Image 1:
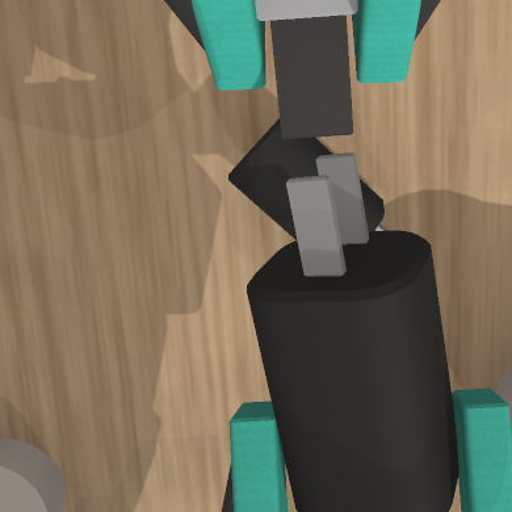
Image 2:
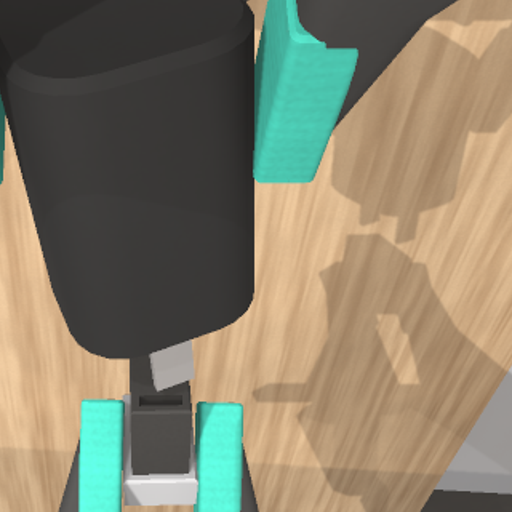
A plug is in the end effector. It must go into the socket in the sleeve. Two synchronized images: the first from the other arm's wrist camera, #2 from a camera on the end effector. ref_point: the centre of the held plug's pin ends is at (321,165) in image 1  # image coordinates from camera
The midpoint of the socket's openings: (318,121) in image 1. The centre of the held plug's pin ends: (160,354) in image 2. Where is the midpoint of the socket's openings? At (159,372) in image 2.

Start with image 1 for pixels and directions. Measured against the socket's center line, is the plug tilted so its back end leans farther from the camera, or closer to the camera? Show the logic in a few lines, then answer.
Tip at (321,165)
50 mm back along its center line: (372,442)
If it were straight, that would be at (343,429)
The difference has a component of 17.5 px closer to the camera
At about 3.94 px/mm, that's 17.5 / 3.94 = 4.4 mm
Its back end leans asin(4.4 / 50) = 5° that way, so its tip points farther from the camera
=> Closer
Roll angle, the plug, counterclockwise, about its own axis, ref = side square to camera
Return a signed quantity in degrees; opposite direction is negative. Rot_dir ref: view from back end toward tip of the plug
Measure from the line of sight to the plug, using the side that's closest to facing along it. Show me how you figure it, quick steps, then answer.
Across its tip, its midline runs from (303,166) to (341,163)
Square to the camera, that would run from (301,169) to (342,161)
So it's rolled about 22° counterclockwise
=> 22
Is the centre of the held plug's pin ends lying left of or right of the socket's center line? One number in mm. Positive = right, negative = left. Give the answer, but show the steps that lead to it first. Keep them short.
Tip at (321,165), socket at (318,121)
Gap along the axis ≈ 6.3 mm
Pushed straight in, it lands at (318,125)
Its miss has a component of 0.4 px left
Scale that way ≈ 6.63 px/mm
Offset = 0.4 / 6.63 = 0.1 mm
=> -0.1
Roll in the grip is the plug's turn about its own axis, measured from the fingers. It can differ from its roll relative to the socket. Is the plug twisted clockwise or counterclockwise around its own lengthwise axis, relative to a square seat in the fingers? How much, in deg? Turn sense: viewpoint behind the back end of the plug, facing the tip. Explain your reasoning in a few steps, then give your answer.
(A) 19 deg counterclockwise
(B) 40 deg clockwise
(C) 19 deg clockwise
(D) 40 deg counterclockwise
Across its tip, its midline runs from (303,166) to (341,163)
Square in the fingers, that would run from (301,168) to (342,161)
So it's rolled about 19° counterclockwise
=> A
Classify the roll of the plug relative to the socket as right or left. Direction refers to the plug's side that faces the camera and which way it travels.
Left
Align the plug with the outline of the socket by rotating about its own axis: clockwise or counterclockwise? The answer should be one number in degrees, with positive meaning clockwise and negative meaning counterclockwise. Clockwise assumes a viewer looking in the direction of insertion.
19
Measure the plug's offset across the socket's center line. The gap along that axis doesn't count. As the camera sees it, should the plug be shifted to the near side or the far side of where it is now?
the far side
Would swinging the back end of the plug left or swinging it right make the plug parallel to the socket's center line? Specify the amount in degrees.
6 deg left
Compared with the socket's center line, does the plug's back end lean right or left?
Right
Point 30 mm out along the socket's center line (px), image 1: (332,294)
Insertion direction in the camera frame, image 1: [-0.07, -0.93, -0.36]
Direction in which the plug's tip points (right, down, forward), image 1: [-0.17, -0.95, -0.27]
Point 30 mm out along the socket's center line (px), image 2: (161,227)
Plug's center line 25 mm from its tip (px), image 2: (144,239)
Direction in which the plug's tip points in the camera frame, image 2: [0.10, 0.66, 0.75]
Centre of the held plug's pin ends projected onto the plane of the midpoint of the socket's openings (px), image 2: (159,381)
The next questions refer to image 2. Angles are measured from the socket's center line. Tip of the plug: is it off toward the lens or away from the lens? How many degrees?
Away from the lens, 5°
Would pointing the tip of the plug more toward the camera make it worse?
No
